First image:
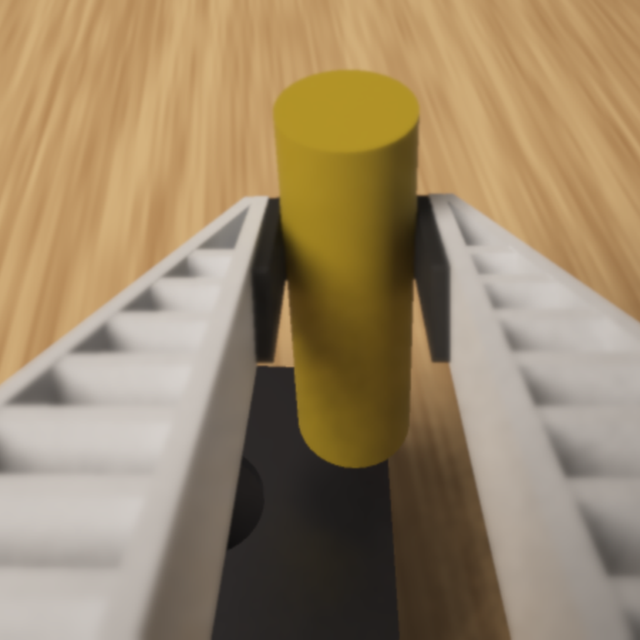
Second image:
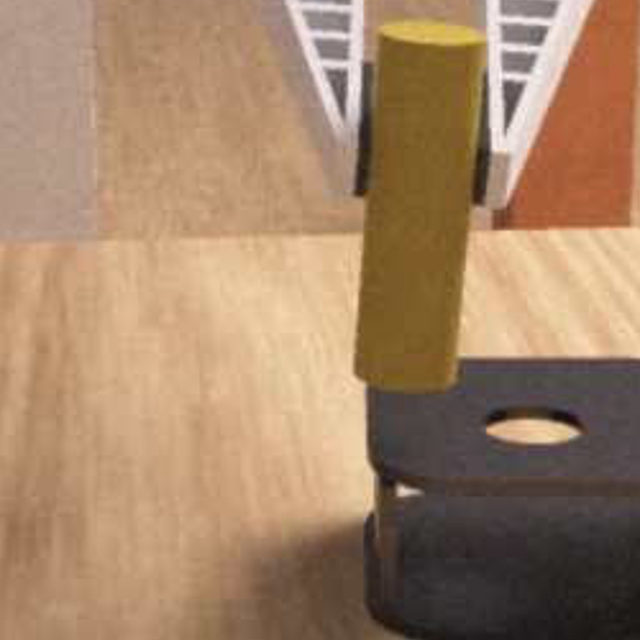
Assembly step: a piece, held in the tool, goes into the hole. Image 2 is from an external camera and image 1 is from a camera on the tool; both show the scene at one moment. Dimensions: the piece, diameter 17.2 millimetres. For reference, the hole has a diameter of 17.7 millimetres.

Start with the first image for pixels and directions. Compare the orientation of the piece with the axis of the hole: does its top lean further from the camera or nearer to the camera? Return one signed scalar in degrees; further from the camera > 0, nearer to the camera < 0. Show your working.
If it were straight, the piece would be seen about 36° from end-on
It's seen about 36° from end-on
Its top leans 36 - 36 = 0°
Final answer: 0
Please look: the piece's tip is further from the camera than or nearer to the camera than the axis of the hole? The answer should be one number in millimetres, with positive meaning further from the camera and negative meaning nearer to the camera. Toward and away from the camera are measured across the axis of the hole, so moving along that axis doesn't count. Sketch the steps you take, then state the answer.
The first image: tip at (353,416), hole at (208,498)
The second image: tip at (404,374), hole at (532,424)
Let g be the gap along the axis, d the offset away from the first image's camera, and s the offset to the right in the first image
s ≈ 22.6 mm
In the first image it looks 8.5 mm out along the axis: 0.52 g + 0.85 d - 0.13 s = 8.5
In the second image it looks 7.5 mm out along the axis: 0.93 g - 0.35 d - 0.05 s = 7.5
Solving: g = 11.7 mm, d = 6.3 mm
Final answer: +6.3
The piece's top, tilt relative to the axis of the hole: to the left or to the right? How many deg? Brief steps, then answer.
Tip at (353,416)
50 mm back along its center line: (347,162)
If it were straight, that would be at (374,162)
The difference has a component of 27.3 px to the left
At about 8.15 px/mm, that's 27.3 / 8.15 = 3.3 mm
Its top leans asin(3.3 / 50) = 4° that way, so its tip points to the right
Final answer: 4° left
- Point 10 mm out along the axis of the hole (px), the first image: (205,459)
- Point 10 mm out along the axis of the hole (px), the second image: (534,368)
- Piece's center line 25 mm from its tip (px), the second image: (416,230)
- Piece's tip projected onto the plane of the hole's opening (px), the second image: (403,439)
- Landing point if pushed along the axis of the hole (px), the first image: (350,460)
